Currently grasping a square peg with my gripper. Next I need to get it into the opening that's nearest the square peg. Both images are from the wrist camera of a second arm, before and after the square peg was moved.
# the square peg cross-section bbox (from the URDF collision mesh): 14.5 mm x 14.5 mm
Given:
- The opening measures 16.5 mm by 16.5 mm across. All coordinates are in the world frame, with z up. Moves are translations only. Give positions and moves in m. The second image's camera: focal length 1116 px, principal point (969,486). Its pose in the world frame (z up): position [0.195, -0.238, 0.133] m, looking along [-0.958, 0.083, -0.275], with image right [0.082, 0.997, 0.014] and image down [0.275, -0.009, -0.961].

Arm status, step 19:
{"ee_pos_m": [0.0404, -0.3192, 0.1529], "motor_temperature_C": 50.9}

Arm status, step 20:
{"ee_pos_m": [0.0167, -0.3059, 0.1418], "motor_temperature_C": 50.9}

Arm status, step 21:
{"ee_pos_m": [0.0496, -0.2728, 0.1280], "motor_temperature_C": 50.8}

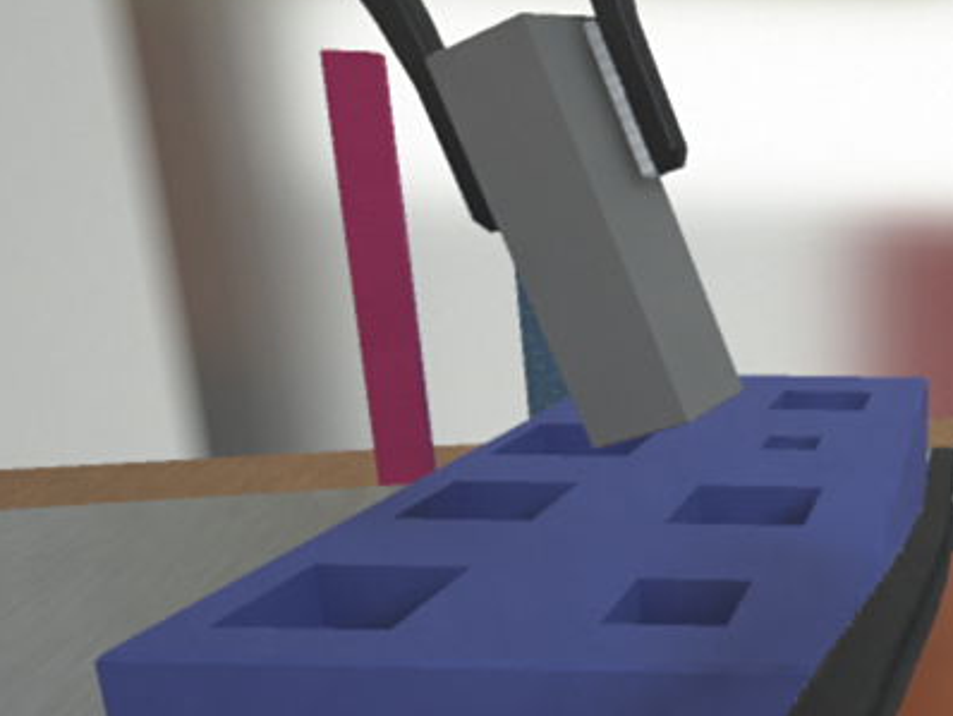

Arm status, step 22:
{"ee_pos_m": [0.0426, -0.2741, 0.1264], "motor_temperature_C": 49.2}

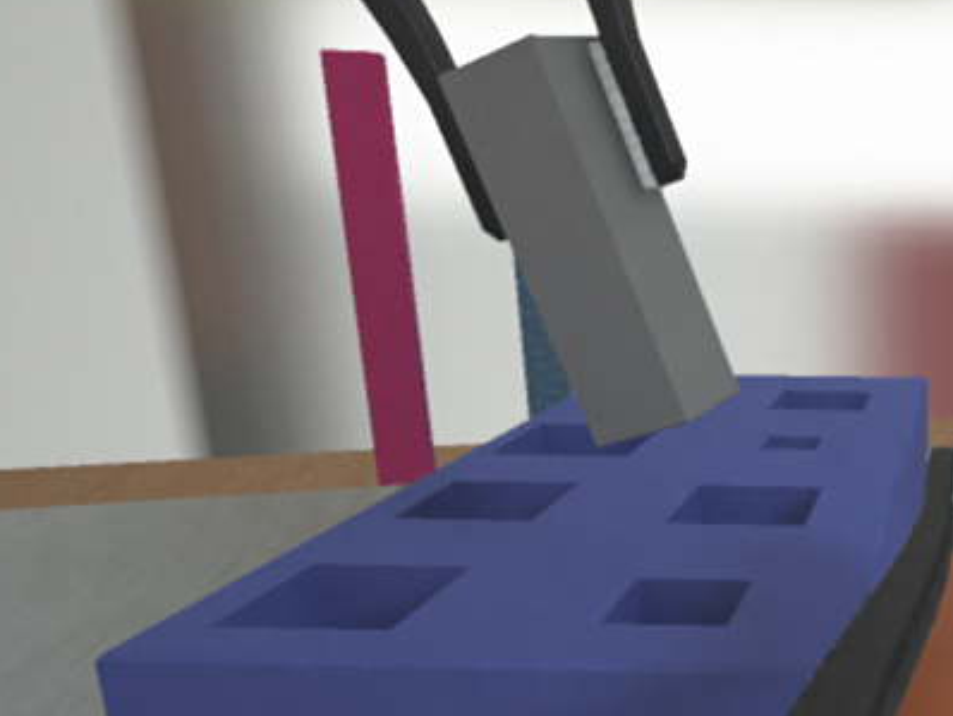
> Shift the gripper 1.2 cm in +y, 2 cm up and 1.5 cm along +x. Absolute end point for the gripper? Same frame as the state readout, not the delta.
[0.0576, -0.2621, 0.1464]
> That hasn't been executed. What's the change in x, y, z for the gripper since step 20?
[0.0259, 0.0318, -0.0154]
